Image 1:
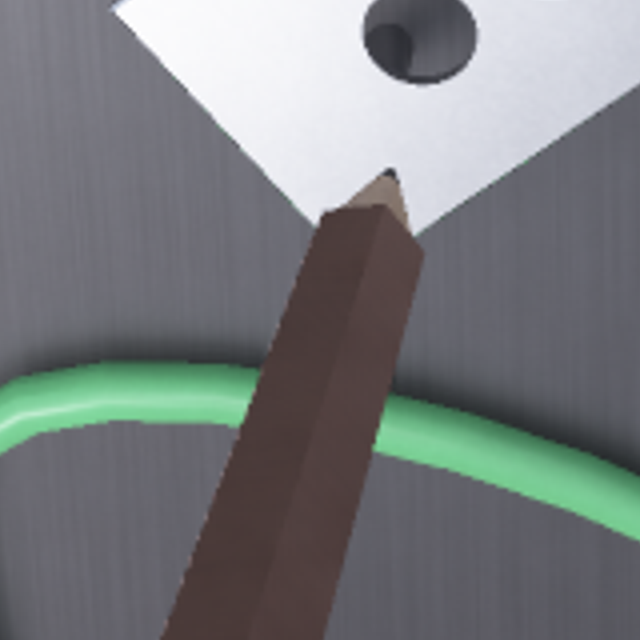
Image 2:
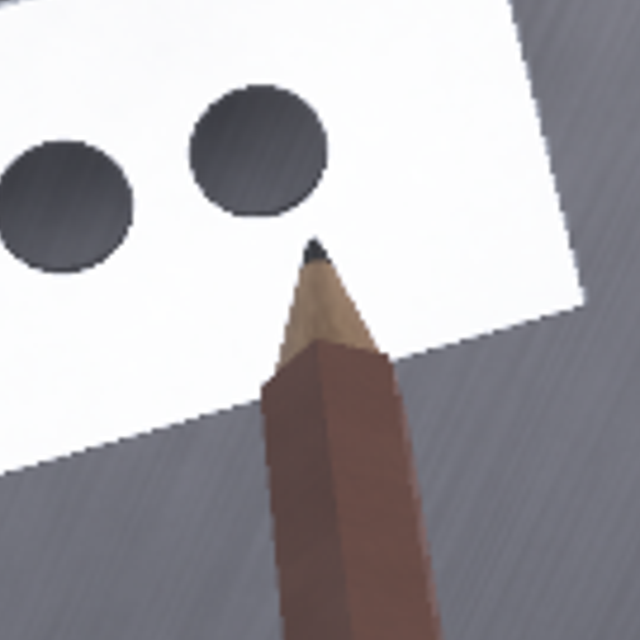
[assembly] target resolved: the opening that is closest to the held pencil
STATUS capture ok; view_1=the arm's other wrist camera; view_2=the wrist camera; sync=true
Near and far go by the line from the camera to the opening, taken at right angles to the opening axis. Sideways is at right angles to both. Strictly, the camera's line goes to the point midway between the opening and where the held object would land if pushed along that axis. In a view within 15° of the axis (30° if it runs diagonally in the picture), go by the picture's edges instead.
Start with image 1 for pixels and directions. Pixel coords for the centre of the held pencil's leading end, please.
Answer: (390, 172)
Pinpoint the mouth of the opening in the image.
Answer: (419, 34)
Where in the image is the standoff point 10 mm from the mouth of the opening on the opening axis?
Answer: (412, 88)
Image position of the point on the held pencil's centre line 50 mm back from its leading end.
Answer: (313, 413)
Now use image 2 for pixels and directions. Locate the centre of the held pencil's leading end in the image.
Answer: (313, 242)
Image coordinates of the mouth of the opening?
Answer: (258, 152)
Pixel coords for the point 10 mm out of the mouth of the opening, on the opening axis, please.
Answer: (274, 190)
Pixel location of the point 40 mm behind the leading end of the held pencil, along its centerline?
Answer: (356, 580)
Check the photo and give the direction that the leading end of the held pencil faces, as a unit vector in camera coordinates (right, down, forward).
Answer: [-0.11, -0.46, 0.88]
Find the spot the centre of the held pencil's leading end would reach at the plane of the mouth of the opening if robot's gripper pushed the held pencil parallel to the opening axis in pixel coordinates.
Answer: (273, 149)
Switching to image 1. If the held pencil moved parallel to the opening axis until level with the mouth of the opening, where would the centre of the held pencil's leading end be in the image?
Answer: (409, 40)
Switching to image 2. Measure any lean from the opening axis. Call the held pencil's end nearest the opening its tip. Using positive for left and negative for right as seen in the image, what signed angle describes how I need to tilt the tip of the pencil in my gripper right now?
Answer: 7°
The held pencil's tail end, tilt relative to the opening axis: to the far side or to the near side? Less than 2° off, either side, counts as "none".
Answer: Far side
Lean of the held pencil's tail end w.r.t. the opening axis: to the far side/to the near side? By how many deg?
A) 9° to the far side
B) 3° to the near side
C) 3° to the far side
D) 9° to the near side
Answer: A
